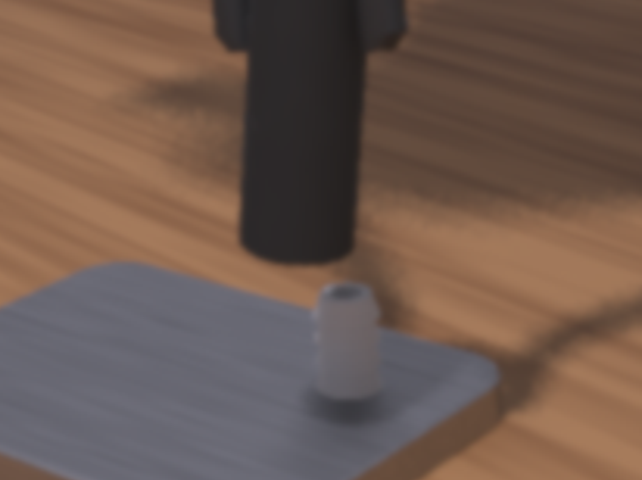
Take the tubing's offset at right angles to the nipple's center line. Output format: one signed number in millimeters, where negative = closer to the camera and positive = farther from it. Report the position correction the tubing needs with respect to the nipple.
17.9

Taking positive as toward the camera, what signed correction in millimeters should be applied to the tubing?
-17.9 mm

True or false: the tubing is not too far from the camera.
True

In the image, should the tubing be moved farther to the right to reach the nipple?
Yes

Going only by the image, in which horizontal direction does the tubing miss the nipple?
Leftward

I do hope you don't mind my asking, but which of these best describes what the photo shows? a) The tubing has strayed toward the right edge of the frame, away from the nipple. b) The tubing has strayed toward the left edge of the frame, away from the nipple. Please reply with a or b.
b

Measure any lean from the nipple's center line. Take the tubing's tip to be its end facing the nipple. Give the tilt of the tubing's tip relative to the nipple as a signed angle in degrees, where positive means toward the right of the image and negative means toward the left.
-6°

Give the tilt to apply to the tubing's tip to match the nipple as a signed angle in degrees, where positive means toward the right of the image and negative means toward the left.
+6°
